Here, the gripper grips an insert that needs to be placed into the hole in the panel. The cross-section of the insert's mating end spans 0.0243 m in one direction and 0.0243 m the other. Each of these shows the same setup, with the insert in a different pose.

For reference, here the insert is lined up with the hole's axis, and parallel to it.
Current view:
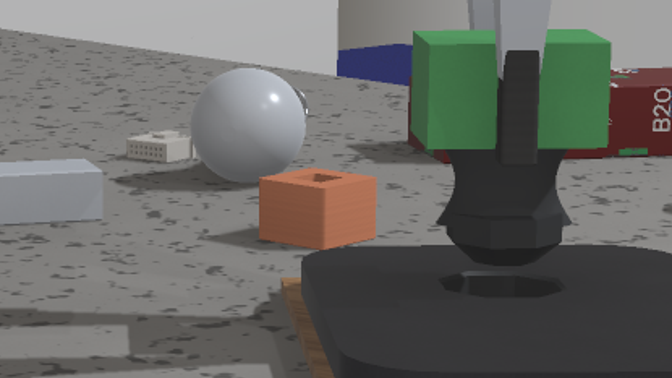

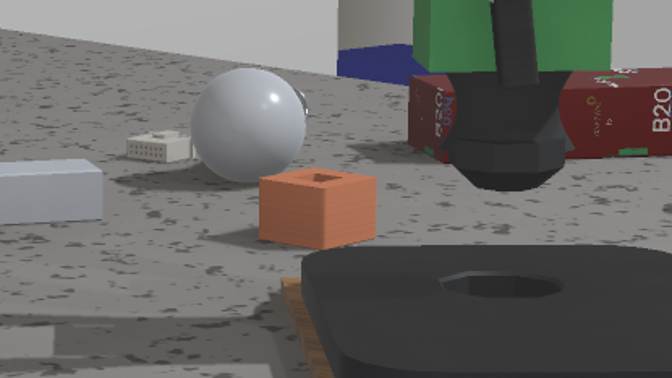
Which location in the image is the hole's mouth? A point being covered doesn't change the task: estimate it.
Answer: [502, 284]

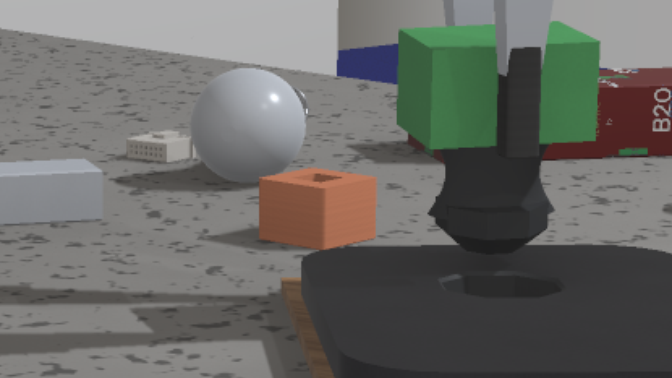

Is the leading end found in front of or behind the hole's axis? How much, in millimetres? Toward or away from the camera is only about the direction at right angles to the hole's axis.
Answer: 24 mm behind

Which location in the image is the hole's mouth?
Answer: [502, 284]

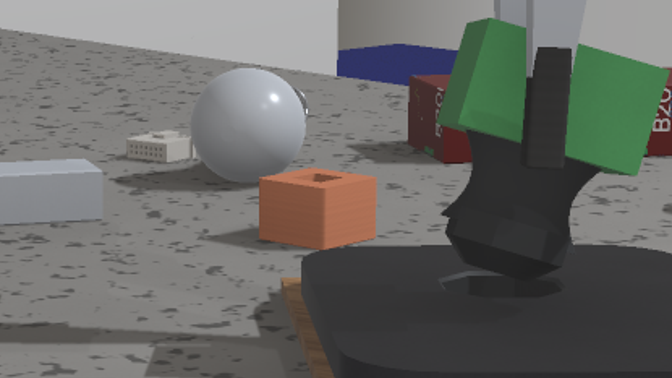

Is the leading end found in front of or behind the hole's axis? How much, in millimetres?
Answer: 27 mm in front

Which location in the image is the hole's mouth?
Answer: [502, 284]
